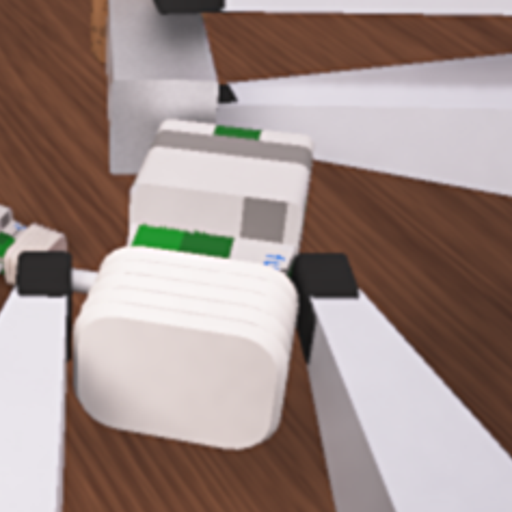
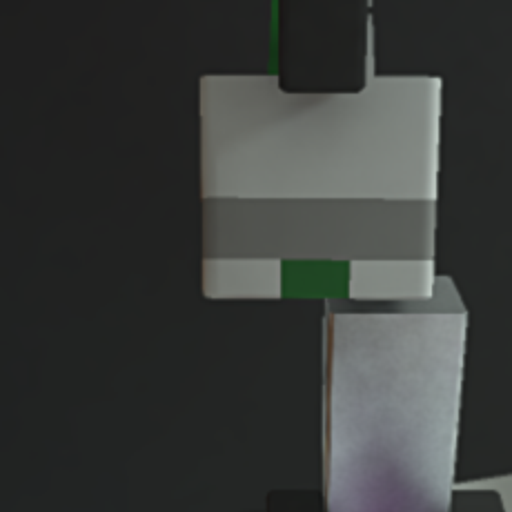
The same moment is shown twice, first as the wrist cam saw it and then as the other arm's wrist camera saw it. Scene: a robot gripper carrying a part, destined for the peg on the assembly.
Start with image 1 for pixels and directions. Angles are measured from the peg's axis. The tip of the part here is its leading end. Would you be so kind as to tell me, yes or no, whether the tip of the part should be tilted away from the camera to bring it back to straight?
No
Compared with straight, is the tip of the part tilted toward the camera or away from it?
The tip is tilted 4° away from the camera.
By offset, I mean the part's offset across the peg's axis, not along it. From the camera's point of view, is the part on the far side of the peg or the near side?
The far side
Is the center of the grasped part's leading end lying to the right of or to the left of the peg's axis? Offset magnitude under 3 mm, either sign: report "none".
right
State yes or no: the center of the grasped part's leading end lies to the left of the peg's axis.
no
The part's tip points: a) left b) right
b
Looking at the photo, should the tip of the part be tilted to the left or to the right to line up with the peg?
To the left.
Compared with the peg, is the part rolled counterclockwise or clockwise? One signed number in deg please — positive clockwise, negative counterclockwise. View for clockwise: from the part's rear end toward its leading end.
0
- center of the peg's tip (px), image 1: (162, 128)
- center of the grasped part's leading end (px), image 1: (230, 194)
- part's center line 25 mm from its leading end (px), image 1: (206, 276)
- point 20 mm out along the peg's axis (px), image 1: (169, 190)
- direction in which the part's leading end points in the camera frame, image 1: [0.26, -0.55, 0.79]
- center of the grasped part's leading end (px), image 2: (314, 294)
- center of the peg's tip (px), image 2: (392, 293)
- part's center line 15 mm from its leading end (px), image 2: (316, 159)
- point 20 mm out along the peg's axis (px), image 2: (400, 128)
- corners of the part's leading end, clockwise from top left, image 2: (201, 297), (216, 291), (408, 292), (434, 299)
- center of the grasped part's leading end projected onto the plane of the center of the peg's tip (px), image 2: (314, 321)
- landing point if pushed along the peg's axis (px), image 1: (228, 184)
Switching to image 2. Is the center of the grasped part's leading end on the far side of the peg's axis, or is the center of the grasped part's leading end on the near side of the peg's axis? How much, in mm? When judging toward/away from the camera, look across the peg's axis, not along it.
12 mm to the near side
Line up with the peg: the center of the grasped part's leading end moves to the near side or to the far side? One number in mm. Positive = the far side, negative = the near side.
12
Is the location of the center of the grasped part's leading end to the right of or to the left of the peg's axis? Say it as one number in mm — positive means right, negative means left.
-10
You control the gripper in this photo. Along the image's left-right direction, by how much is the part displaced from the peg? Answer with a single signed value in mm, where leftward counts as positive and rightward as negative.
+10 mm
